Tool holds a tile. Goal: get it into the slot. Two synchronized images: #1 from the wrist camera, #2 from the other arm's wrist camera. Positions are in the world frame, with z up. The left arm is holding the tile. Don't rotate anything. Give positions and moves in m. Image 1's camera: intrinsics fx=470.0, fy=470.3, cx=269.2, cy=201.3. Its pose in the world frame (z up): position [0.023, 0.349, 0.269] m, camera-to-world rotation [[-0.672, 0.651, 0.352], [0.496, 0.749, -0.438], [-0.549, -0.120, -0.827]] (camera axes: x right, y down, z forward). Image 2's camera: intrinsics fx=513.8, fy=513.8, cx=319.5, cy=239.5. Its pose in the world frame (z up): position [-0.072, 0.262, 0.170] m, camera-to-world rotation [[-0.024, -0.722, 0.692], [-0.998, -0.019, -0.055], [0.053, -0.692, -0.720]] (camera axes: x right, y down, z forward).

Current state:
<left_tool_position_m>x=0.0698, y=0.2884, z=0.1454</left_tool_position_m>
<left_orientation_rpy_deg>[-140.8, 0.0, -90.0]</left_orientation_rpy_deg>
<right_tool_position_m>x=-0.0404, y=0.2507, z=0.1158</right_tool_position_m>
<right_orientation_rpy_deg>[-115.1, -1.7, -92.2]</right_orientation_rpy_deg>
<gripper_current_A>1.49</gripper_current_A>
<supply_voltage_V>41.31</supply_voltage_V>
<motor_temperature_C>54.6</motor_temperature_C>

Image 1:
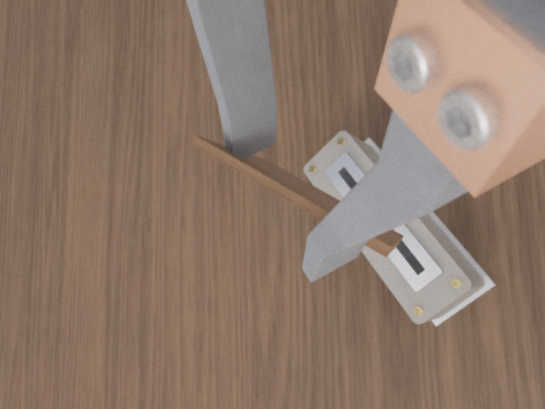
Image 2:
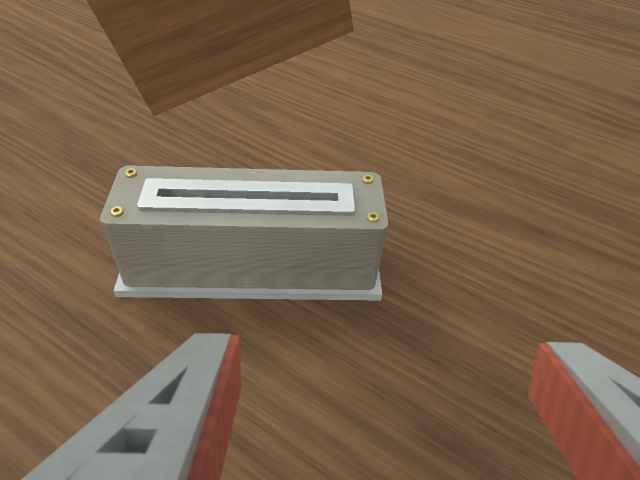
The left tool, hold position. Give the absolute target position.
x=0.0698, y=0.2884, z=0.1454

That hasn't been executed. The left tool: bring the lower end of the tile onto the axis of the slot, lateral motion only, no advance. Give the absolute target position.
x=0.0698, y=0.2924, z=0.1454

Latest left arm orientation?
[-140.8, 0.0, -90.0]
